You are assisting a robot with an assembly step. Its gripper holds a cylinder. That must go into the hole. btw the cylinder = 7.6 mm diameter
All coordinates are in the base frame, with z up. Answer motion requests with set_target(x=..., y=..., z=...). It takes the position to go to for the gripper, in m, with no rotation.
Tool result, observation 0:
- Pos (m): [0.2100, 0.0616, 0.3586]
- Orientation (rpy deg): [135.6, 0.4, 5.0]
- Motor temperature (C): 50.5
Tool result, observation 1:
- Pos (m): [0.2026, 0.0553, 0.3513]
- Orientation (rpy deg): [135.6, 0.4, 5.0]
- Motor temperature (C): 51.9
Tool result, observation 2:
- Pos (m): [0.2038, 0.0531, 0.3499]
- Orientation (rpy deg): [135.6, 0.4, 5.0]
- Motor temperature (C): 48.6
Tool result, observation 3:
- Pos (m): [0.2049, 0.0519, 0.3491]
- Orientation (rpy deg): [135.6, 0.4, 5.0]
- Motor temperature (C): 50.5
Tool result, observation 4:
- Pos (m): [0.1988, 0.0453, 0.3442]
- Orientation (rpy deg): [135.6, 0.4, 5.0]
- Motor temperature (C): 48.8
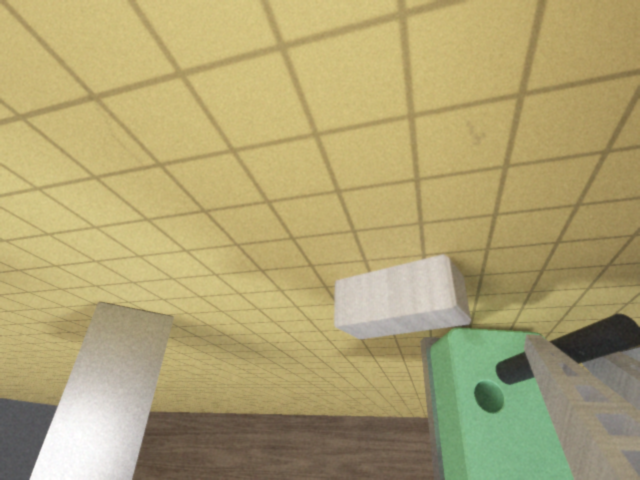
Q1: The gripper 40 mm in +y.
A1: set_target(x=0.1988, y=0.0853, z=0.3442)

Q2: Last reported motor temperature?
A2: 48.8 C
